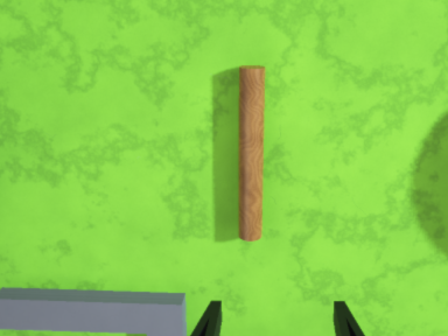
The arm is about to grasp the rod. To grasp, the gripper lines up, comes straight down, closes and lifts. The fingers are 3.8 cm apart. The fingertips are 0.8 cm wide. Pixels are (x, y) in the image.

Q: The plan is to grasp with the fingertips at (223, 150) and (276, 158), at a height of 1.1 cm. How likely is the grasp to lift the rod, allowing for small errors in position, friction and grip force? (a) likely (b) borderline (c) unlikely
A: b
